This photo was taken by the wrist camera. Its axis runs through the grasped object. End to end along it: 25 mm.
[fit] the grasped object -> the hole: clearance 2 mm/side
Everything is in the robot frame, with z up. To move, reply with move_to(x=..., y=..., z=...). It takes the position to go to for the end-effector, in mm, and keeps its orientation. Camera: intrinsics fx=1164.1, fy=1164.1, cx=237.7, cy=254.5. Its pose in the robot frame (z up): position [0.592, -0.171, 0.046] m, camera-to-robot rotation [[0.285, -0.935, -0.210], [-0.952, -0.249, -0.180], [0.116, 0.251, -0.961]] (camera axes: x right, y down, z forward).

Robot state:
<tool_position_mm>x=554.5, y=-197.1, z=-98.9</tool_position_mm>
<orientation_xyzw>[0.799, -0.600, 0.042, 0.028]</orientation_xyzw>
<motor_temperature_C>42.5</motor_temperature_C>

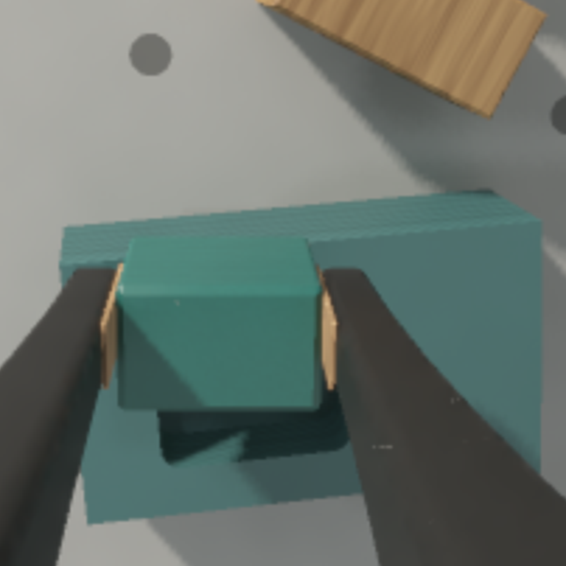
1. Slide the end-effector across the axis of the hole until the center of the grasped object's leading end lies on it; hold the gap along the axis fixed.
move_to(x=539.4, y=-207.2, z=-98.9)
